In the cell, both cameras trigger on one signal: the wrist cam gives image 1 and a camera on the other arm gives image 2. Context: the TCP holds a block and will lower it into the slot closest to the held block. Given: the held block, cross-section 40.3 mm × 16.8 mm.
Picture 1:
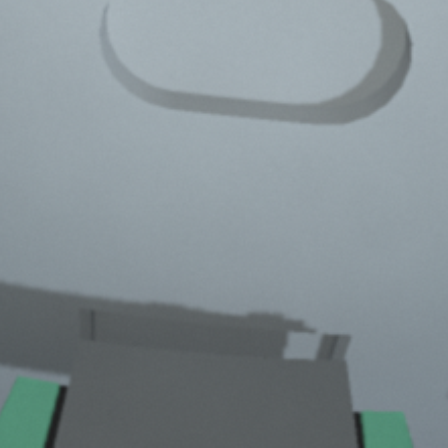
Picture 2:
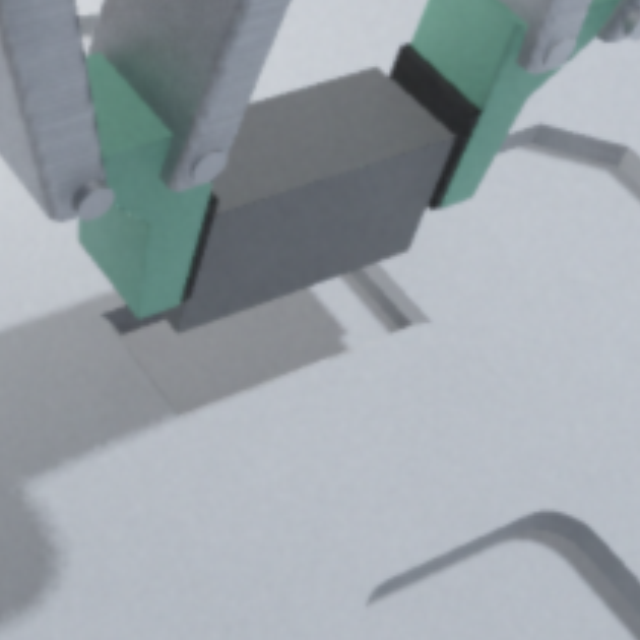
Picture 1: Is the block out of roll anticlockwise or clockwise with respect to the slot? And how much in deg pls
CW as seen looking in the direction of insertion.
1° anticlockwise
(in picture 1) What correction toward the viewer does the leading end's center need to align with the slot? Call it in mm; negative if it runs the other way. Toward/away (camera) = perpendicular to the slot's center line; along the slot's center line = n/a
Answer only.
-5.0
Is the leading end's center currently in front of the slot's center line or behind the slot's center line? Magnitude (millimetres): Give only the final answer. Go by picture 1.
5.0 mm in front
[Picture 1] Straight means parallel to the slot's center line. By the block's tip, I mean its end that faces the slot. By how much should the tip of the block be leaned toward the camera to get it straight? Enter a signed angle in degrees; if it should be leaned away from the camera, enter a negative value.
2°
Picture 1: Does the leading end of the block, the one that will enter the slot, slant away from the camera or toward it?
away
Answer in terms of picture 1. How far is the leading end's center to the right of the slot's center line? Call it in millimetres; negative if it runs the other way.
0.1
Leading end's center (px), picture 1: (209, 386)
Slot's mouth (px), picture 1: (210, 363)
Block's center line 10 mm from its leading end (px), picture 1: (206, 436)
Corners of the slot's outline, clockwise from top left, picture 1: (89, 315), (340, 340), (320, 399), (90, 376)
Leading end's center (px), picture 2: (261, 253)
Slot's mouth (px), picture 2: (268, 318)
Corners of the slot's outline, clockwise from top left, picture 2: (115, 318), (344, 238), (416, 317), (182, 407)
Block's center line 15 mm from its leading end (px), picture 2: (287, 171)
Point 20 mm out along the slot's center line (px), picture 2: (303, 218)
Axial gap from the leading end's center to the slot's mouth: 8.6 mm
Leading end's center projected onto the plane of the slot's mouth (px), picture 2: (248, 294)
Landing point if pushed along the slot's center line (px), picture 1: (212, 345)
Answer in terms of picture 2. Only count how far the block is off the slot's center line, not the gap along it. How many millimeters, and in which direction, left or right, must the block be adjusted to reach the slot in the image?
3.8 mm, right
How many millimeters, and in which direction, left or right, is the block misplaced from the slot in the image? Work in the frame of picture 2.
3.8 mm, left
